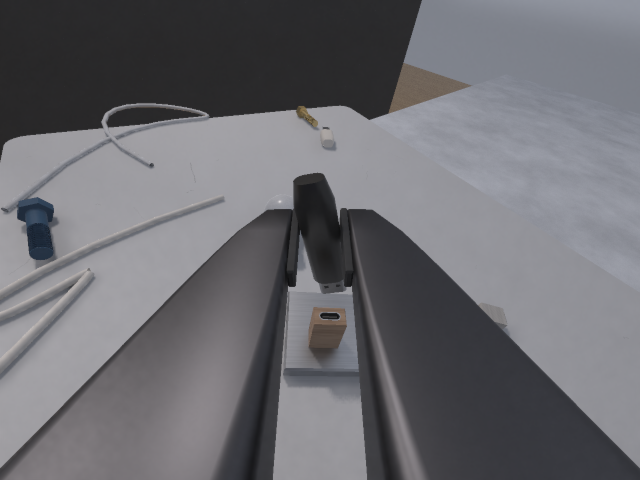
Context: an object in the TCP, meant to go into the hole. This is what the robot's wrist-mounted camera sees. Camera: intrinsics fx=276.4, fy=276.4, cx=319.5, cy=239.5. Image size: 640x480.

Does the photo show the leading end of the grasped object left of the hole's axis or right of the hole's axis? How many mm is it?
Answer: Left, 1.4 mm
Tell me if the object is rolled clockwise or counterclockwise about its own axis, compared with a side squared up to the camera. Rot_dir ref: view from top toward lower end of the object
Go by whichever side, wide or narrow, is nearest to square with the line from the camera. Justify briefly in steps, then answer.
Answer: Across its lower end, its midline runs from [321, 291] to [346, 288]
Square to the camera, that would run from [321, 293] to [346, 287]
So it's rolled about 8° clockwise
So: Clockwise
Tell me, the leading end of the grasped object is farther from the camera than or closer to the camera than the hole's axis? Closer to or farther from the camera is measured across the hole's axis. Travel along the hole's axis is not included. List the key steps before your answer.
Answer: Lower end at [333, 290], hole at [330, 316]
Gap along the axis ≈ 39.0 mm
Pushed straight in, it lands at [318, 344]
Its miss has a component of 30.4 px closer to the camera
Scale that way ≈ 2.1 px/mm
Offset = 30.4 / 2.1 = 14.5 mm
So: Closer
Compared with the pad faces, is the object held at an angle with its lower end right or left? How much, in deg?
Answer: Right, 10°
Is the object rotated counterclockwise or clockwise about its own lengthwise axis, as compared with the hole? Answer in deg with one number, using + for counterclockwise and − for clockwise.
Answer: -2
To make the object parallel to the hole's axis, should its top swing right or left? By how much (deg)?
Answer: Right, 19°
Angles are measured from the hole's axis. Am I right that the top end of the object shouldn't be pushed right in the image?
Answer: No
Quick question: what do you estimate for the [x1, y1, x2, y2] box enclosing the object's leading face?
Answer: [321, 286, 346, 294]
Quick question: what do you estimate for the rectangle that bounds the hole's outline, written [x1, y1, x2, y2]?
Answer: [320, 312, 339, 319]
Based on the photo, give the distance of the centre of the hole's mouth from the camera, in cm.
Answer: 13.0 cm
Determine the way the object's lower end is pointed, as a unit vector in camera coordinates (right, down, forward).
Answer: [0.18, 0.77, 0.61]
